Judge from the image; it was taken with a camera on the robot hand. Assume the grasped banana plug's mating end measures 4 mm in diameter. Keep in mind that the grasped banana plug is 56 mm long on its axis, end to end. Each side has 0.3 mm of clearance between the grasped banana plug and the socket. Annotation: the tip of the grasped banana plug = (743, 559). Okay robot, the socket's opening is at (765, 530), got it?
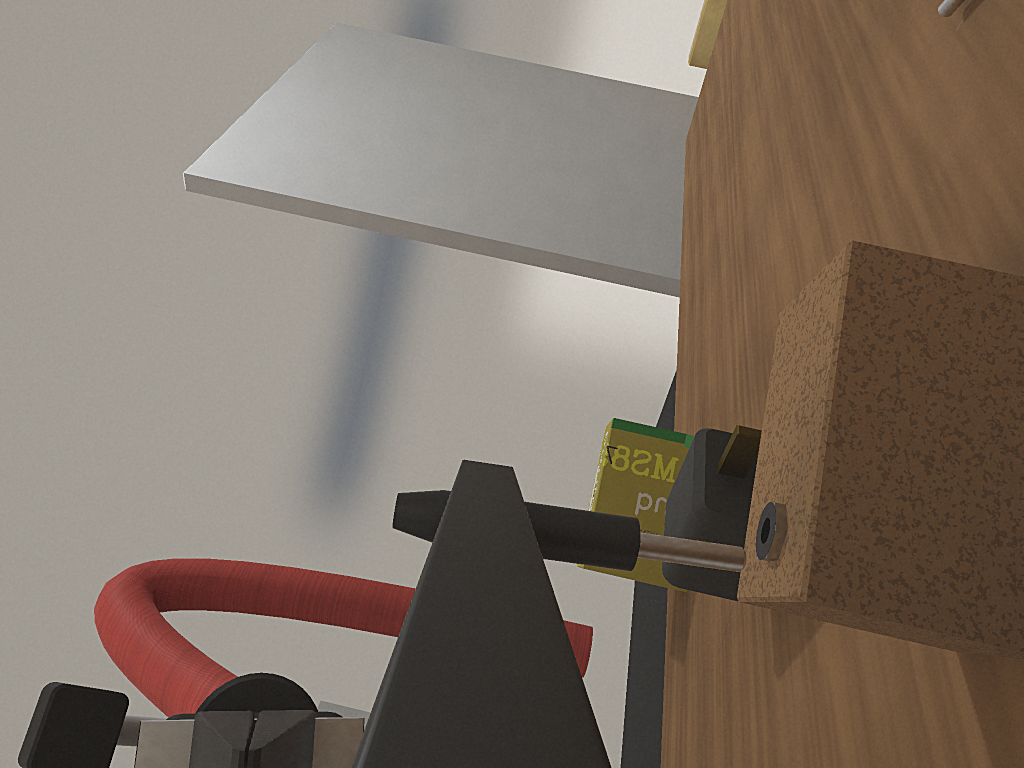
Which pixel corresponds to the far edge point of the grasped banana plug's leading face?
(740, 559)
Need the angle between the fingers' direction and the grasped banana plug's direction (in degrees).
90 degrees
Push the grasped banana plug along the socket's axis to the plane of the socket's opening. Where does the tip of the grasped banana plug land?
(776, 567)
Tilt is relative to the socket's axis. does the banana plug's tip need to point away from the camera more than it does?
no
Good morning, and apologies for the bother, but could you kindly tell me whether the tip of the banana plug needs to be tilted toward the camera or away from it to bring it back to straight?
Toward
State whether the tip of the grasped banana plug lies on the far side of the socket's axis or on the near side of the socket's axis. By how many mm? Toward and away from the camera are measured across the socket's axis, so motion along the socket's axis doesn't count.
near side, 9.3 mm
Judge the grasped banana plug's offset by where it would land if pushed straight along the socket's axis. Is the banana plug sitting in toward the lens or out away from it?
in
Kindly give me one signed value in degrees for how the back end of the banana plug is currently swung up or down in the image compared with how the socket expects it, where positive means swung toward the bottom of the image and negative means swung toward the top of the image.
+4°
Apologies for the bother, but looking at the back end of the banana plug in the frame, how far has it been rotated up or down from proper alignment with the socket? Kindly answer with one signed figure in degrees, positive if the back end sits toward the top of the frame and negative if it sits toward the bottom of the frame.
-4°
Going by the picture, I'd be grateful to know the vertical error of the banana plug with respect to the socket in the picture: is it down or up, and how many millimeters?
Down, 5.5 mm
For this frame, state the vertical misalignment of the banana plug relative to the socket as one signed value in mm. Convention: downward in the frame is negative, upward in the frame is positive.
-5.5 mm
